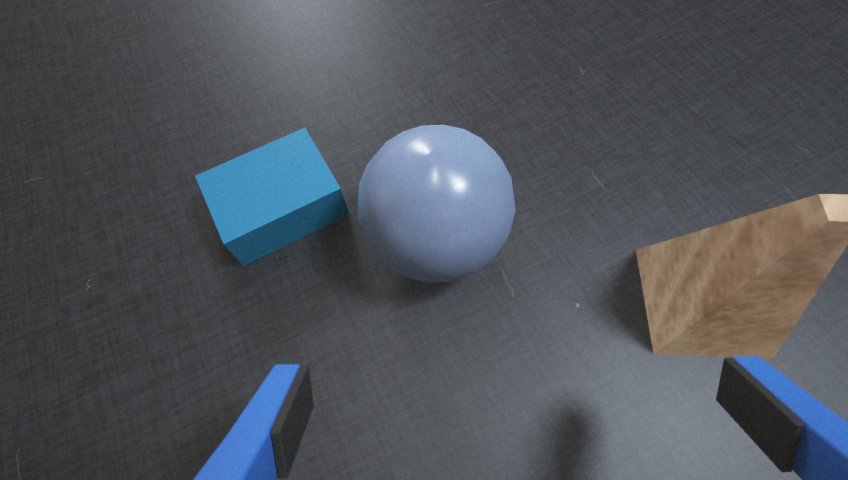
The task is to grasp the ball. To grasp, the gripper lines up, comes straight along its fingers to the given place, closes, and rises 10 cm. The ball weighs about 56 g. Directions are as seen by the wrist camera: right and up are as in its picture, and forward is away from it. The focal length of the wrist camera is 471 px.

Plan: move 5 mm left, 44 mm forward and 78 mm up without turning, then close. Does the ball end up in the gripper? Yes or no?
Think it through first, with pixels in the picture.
Open fingertips: (327, 122) and (623, 114)
Their height above the table: 47 mm
Way in: clear.
The fingers overlap it by 18 mm from their tips.
They meet a corner or a slope.
That's too steep for friction to hold.
Answer: No
